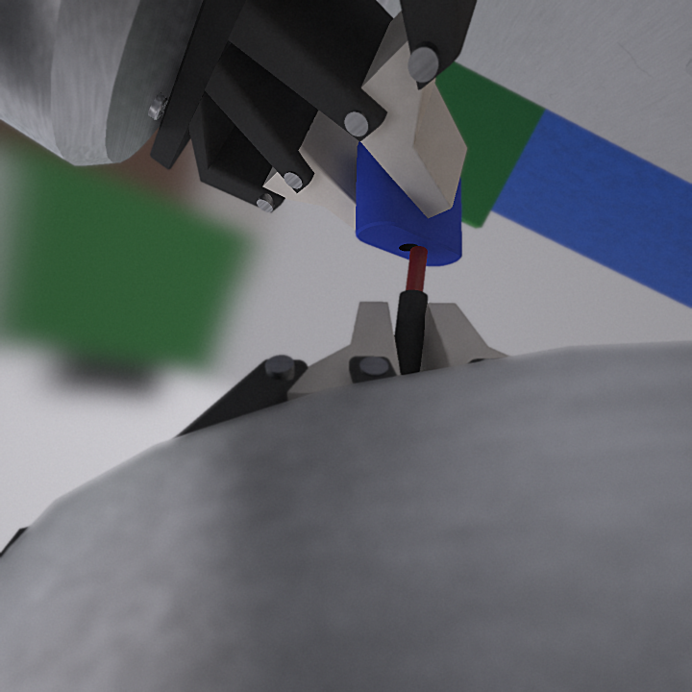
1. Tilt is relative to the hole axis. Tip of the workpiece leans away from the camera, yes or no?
Yes
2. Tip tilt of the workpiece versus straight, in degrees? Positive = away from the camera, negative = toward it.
+9°
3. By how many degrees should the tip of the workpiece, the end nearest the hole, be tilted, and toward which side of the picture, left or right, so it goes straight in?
6° to the left
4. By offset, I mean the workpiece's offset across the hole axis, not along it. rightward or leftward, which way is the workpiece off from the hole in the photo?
rightward
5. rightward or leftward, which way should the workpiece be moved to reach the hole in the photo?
leftward
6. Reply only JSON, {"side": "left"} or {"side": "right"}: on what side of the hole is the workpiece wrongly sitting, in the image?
{"side": "right"}
